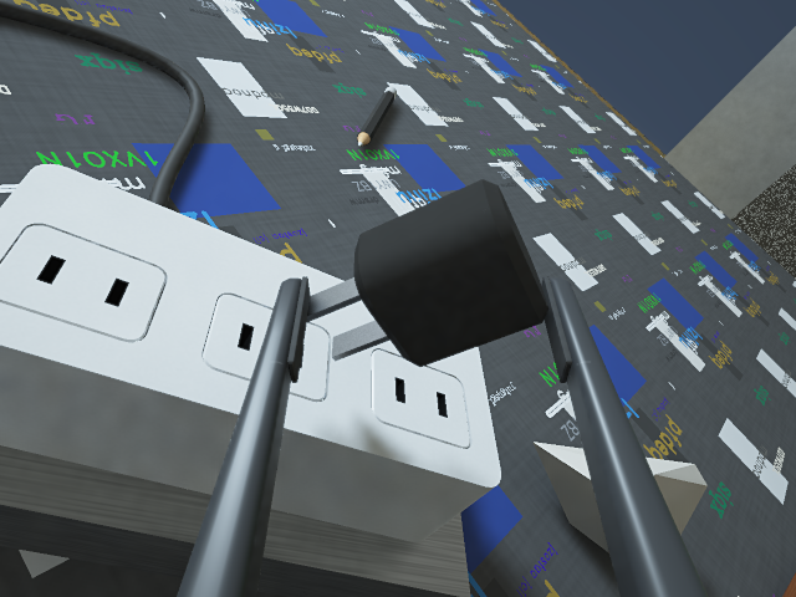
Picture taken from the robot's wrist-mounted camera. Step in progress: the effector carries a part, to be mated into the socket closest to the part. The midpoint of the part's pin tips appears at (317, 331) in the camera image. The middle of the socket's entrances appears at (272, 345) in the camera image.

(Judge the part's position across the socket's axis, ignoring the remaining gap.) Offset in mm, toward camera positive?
2 mm
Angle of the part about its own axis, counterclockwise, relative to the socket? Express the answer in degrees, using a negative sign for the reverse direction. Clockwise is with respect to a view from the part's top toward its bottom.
-2
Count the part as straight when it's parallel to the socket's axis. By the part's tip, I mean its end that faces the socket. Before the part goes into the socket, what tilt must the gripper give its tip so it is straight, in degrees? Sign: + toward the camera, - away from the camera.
-13°
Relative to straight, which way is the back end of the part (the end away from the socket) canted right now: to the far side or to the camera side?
Far side
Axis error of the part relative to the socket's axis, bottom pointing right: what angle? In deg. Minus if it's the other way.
-30
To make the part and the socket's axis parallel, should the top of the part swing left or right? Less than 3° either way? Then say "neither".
left
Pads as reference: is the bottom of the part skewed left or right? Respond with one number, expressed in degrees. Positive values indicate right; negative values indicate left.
-63
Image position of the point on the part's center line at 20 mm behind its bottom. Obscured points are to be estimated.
(400, 297)
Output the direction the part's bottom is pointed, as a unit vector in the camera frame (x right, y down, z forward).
[-0.89, 0.36, 0.27]
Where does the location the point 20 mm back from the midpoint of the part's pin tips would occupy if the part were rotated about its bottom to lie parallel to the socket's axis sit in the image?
(361, 269)
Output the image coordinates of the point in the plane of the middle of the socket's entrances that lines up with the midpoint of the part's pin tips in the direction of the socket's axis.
(292, 366)
